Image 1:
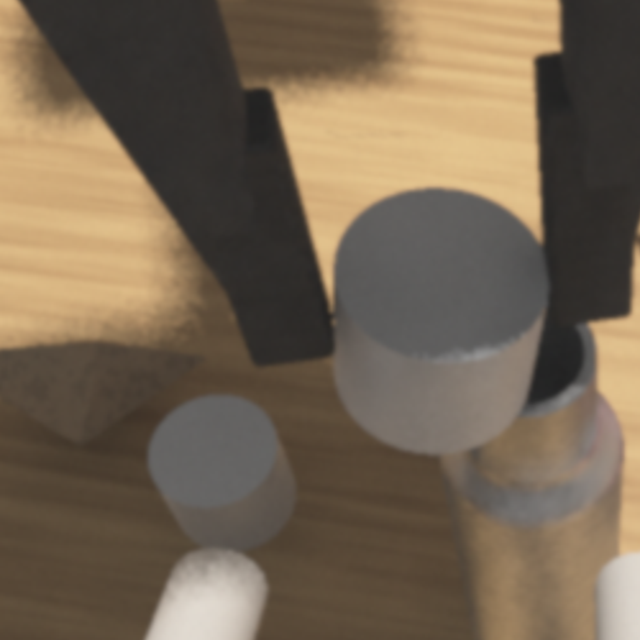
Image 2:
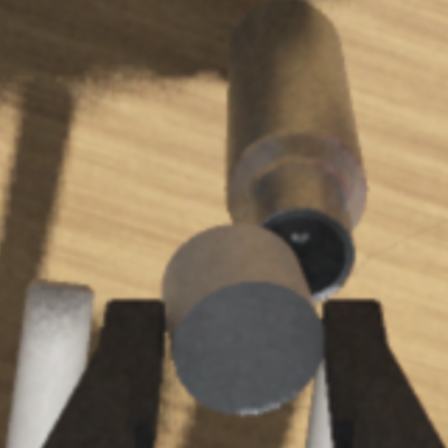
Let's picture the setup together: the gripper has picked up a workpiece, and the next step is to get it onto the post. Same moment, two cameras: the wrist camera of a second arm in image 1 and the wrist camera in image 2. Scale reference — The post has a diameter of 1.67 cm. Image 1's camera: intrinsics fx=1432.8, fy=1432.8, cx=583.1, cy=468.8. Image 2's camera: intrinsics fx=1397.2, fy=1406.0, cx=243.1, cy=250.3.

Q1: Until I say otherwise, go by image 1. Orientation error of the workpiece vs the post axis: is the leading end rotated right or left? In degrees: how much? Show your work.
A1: Leading end at (432, 370)
10 mm back along its center line: (438, 318)
If it were straight, that would be at (423, 320)
The difference has a component of 14.1 px right
At about 9.64 px/mm, that's 14.1 / 9.64 = 1.5 mm
Its rear end leans asin(1.5 / 10) = 9° that way, so its leading end points left
Answer: 9 degrees left
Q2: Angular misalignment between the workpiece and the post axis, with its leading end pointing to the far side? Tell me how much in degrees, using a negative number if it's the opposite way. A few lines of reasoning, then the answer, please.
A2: Leading end at (432, 370)
10 mm back along its center line: (438, 318)
If it were straight, that would be at (423, 320)
The difference has a component of 0.6 px to the far side
At about 8.03 px/mm, that's 0.6 / 8.03 = 0.1 mm
Its rear end leans asin(0.1 / 10) = 1° that way, so its leading end points to the near side
Answer: -1
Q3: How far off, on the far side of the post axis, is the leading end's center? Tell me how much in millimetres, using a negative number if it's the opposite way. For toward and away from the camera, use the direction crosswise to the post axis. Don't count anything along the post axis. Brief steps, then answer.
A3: Image 1: leading end at (432, 370), post at (525, 352)
Image 2: leading end at (231, 286), post at (301, 257)
Let g be the gap along the axis, d the offset away from image 1's camera, and s the offset to the right in image 1
s ≈ -10.5 mm
In image 1 it looks -1.3 mm out along the axis: 0.53 g + 0.84 d + 0.05 s = -1.3
In image 2 it looks 3.6 mm out along the axis: 0.47 g - 0.88 d + 0.1 s = 3.6
Solving: g = 3.7 mm, d = -3.3 mm
Answer: -3.3
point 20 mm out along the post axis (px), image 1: (518, 247)
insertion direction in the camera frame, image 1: [0.00, 0.46, 0.89]
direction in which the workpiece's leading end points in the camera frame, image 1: [-0.14, 0.48, 0.87]
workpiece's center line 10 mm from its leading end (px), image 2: (240, 320)
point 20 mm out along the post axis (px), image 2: (306, 324)
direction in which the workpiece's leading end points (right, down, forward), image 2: [-0.15, -0.45, 0.88]
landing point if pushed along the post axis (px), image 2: (231, 275)
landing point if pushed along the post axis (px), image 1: (436, 388)
